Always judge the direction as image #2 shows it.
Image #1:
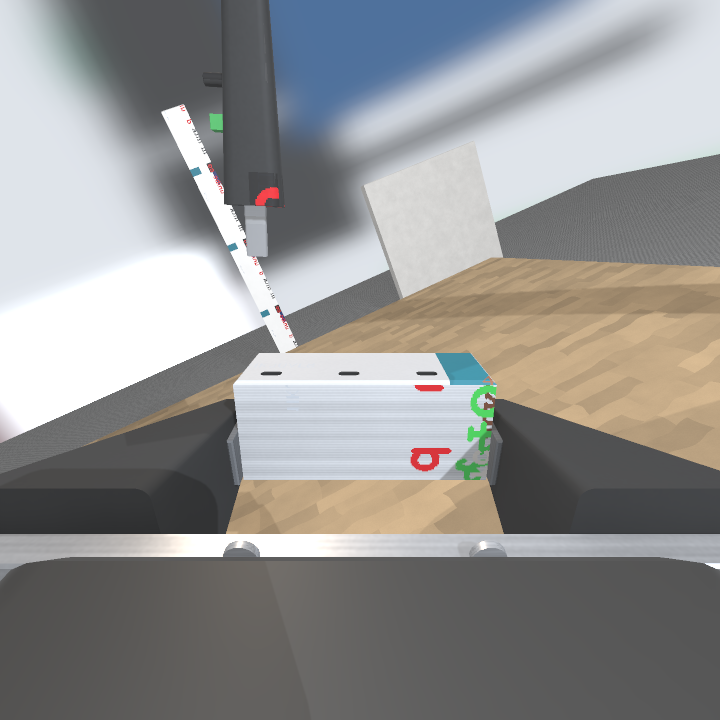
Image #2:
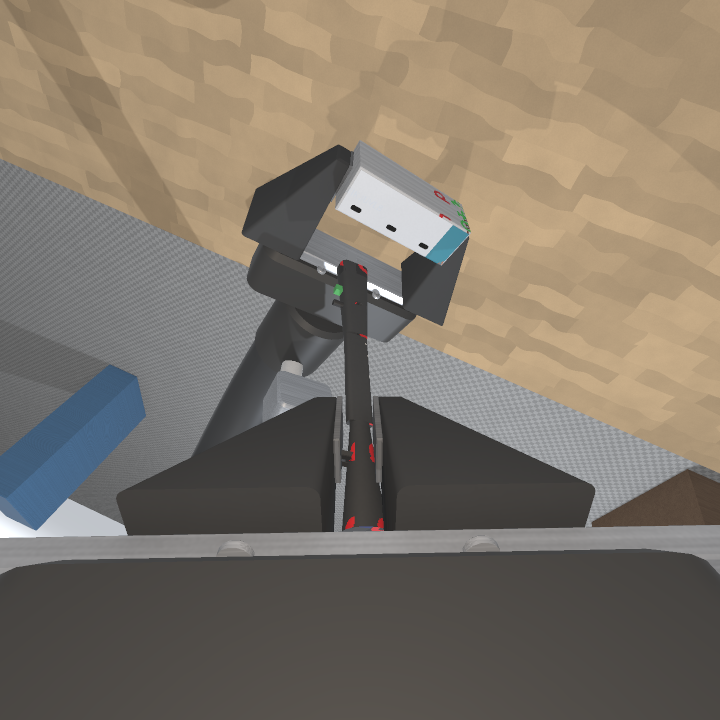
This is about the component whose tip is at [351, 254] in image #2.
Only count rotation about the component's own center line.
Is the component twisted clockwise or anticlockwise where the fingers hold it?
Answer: clockwise
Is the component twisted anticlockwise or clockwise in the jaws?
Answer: clockwise
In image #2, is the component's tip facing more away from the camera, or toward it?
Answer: away
